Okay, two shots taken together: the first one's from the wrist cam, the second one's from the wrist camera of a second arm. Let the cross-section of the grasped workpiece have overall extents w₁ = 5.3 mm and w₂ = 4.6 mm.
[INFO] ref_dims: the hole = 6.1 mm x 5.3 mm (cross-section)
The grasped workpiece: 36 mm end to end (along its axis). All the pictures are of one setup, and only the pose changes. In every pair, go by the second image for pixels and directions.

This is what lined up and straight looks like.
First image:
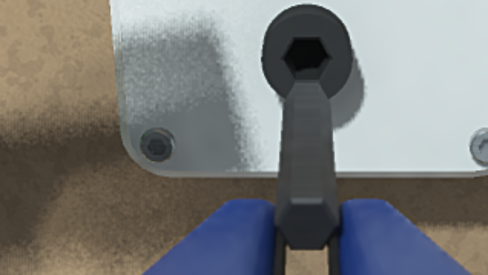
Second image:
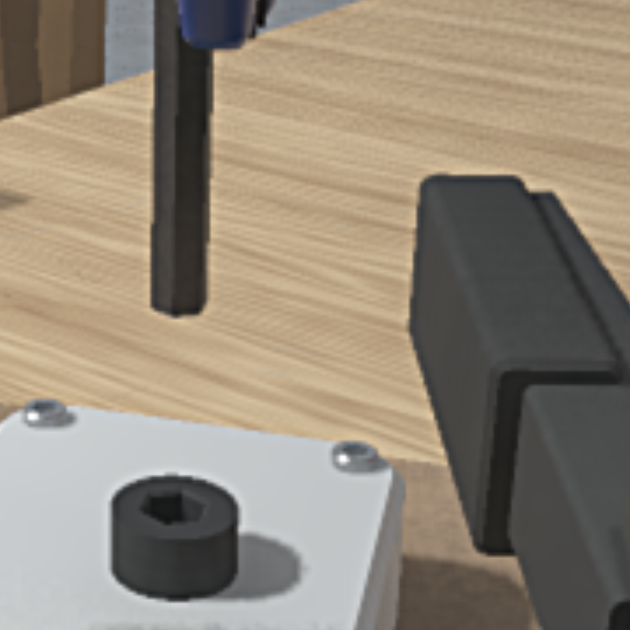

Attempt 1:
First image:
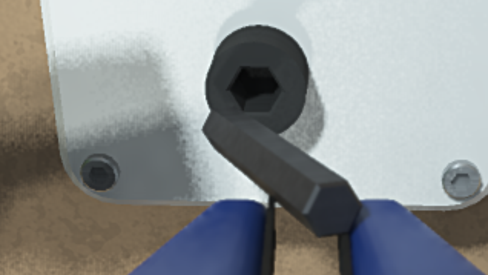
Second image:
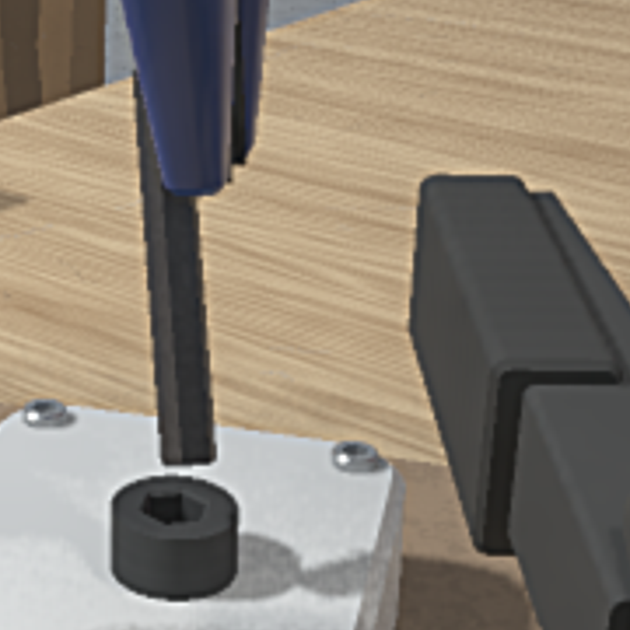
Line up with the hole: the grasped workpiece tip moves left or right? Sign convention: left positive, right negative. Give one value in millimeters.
1.2

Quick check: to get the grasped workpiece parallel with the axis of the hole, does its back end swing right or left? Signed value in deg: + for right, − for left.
6

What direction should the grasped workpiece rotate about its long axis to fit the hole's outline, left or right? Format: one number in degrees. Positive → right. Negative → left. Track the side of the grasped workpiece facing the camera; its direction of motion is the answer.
0
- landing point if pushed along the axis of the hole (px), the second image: [187, 525]
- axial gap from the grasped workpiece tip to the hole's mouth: 6.2 mm

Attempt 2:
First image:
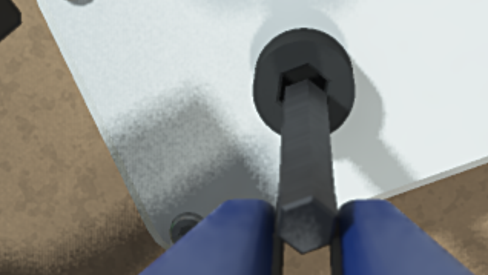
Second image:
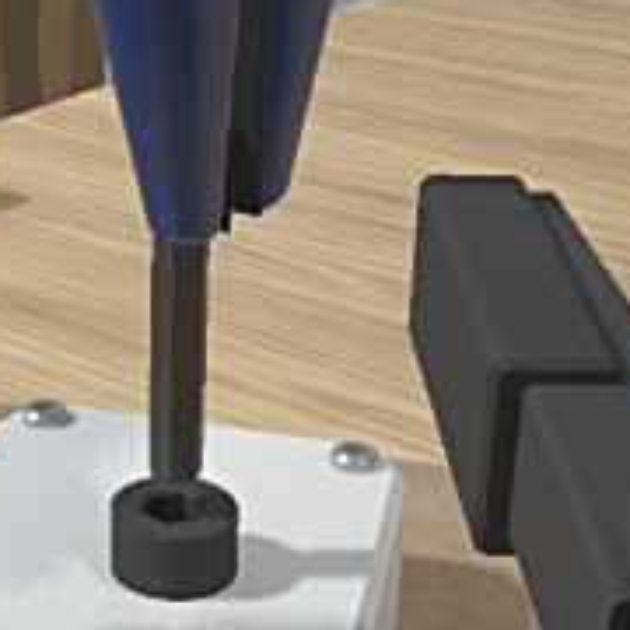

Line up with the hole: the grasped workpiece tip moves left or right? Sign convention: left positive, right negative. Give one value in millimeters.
0.0

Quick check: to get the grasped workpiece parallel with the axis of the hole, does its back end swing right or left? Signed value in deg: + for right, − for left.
0

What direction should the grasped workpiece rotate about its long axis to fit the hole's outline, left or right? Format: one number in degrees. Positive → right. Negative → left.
0
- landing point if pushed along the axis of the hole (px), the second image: [174, 506]
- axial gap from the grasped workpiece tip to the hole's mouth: 3.5 mm

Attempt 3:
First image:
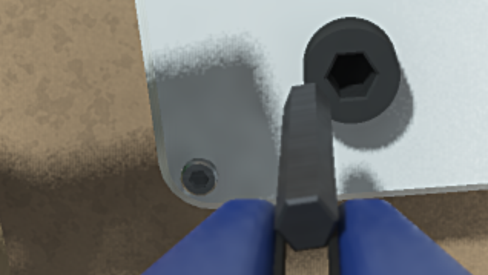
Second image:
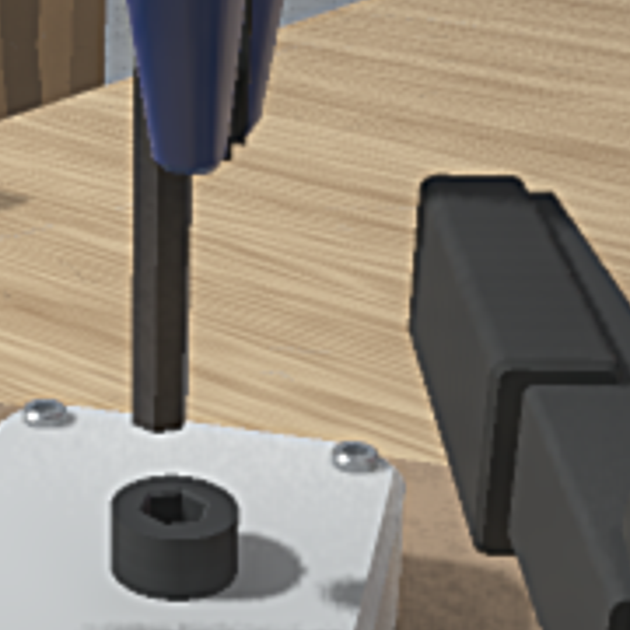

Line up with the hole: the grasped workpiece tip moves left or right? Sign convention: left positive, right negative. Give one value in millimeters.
-1.5

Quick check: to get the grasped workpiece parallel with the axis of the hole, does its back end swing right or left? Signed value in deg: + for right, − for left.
0

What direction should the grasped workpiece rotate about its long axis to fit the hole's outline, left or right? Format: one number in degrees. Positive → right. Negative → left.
-4
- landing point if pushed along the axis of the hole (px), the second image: [157, 535]
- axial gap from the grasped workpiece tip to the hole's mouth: 11.2 mm
